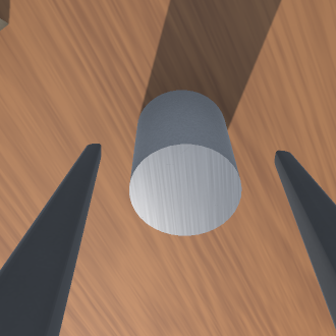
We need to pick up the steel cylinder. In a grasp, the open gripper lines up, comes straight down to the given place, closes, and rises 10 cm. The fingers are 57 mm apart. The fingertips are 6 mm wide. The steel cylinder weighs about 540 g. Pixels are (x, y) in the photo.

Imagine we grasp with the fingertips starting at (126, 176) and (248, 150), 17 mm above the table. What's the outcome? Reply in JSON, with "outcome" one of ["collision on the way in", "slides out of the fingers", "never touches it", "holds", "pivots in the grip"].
{"outcome": "holds"}
